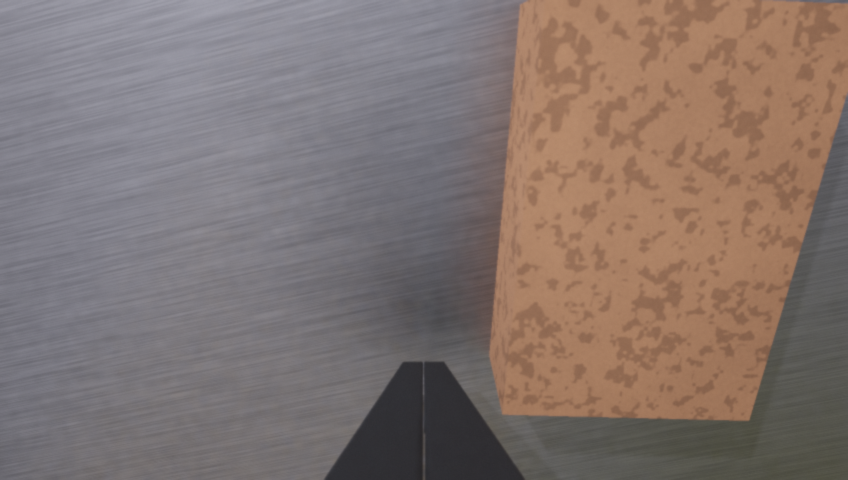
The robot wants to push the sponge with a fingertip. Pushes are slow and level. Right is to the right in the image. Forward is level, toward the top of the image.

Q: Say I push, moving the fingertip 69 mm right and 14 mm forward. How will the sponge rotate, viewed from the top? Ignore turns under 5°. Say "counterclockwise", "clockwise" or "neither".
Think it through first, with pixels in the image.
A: The push goes from [423, 387] to [699, 340].
In the image, it goes mostly right.
The center of mass is at [638, 219].
The push's line passes below the center of mass.
Pushing right, below the center of mass, turns it counterclockwise.
Answer: counterclockwise

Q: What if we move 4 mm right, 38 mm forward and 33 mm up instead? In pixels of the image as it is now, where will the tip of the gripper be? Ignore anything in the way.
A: [447, 315]

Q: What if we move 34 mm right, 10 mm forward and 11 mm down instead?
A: [547, 331]
